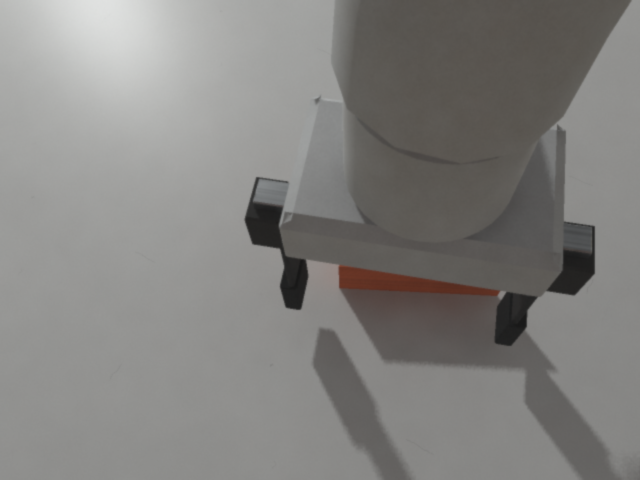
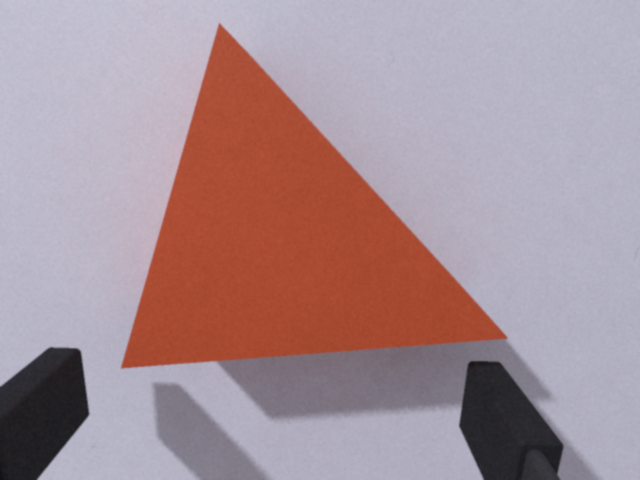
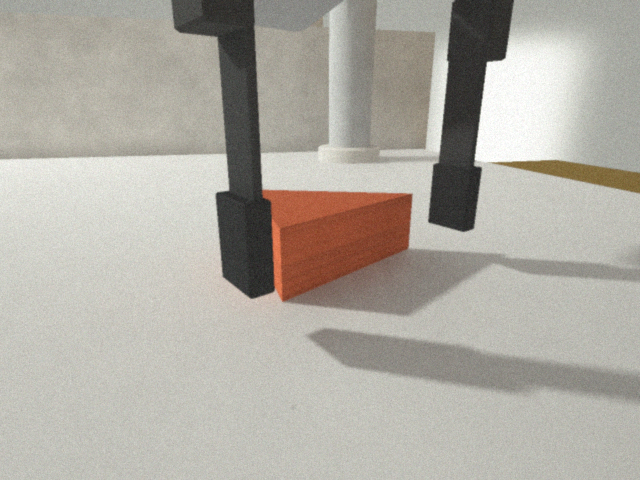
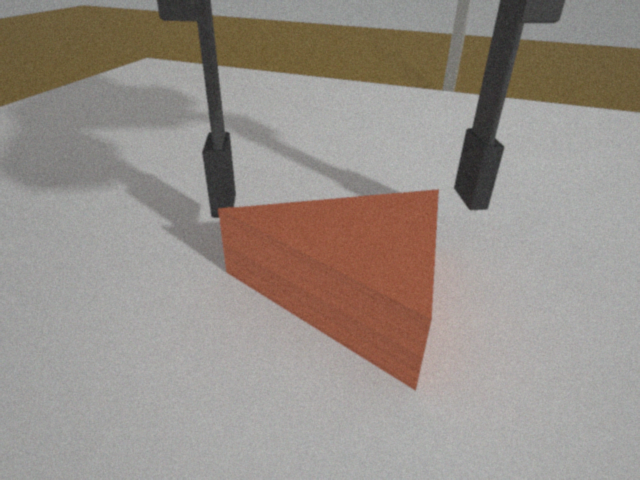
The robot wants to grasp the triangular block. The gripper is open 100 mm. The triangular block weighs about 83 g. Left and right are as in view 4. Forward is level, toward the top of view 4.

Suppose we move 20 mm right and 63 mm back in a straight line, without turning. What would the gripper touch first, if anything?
The triangular block
